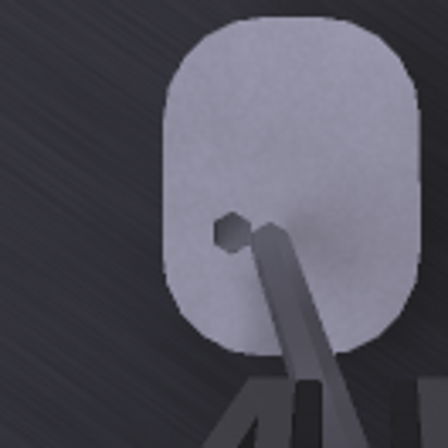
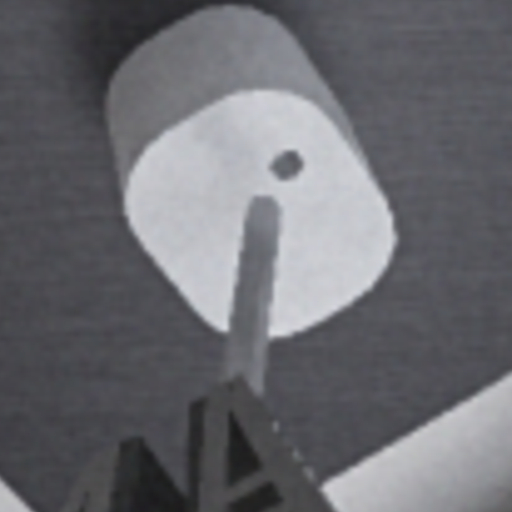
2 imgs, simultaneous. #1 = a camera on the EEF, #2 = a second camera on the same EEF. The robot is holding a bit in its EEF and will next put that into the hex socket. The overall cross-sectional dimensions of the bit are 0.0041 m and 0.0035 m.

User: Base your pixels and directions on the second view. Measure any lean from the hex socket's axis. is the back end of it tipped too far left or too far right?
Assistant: left
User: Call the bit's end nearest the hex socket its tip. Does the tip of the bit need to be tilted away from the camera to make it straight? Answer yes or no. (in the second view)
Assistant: no
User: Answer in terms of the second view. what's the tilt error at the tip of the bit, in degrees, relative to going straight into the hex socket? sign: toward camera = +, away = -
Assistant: -11°
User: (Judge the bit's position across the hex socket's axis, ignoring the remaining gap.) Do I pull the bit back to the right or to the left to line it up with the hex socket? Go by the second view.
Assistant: right
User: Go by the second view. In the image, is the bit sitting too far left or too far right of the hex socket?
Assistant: Left
